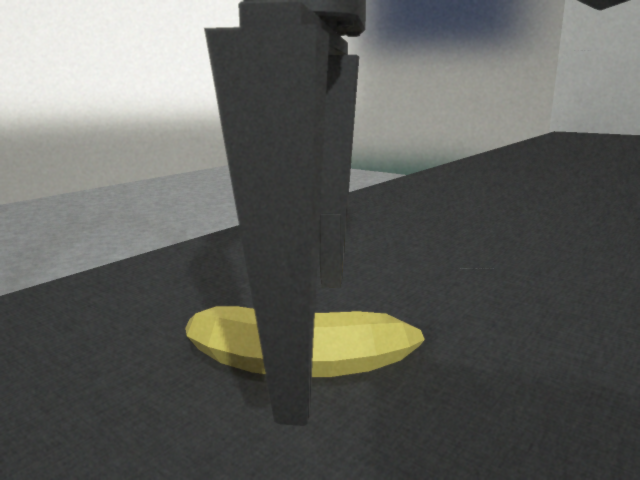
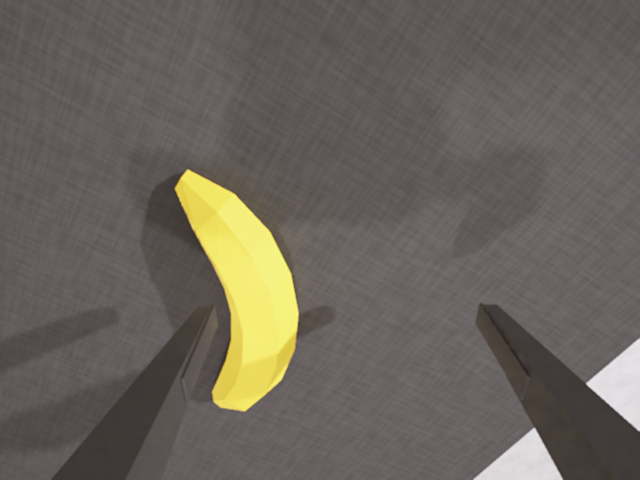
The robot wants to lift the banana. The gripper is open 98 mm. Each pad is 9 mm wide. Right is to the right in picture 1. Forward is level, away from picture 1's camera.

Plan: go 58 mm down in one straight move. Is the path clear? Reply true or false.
false
